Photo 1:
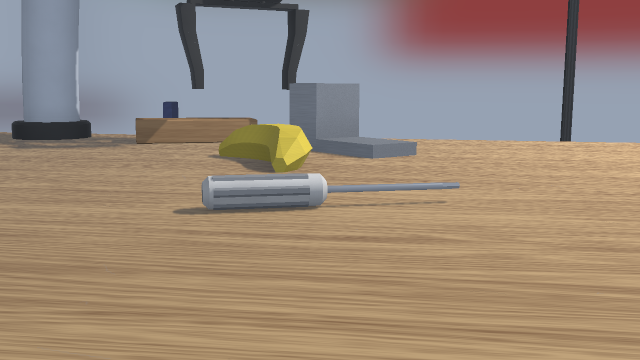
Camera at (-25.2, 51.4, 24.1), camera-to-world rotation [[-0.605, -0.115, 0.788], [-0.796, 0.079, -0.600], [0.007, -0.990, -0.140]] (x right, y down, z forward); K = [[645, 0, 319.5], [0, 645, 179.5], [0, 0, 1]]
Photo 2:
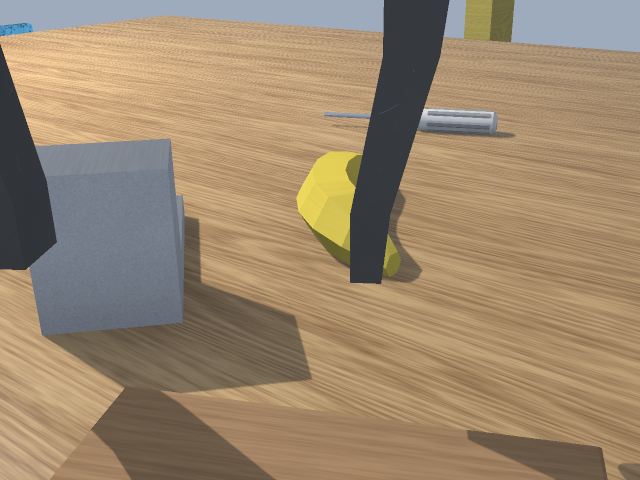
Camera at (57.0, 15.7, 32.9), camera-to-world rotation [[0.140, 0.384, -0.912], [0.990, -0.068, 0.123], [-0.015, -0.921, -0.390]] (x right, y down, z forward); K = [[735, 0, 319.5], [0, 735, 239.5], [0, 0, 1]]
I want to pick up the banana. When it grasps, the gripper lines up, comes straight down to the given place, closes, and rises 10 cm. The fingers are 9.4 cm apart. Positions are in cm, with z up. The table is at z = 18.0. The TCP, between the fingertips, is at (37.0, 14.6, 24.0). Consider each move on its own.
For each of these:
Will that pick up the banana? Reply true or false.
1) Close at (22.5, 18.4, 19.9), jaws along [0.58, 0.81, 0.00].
false
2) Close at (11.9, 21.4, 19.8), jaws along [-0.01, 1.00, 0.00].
false
